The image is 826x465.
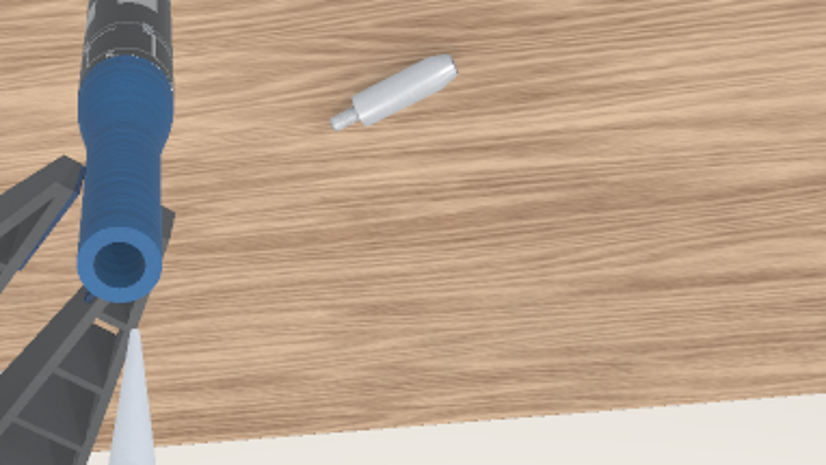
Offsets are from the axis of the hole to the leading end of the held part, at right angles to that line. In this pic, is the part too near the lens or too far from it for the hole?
Too far

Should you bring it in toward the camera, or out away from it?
In toward the camera

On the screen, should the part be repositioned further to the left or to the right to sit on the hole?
It should be repositioned further to the left.

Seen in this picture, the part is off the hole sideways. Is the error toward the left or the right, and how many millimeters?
Toward the right, 3 mm

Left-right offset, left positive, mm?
-3 mm
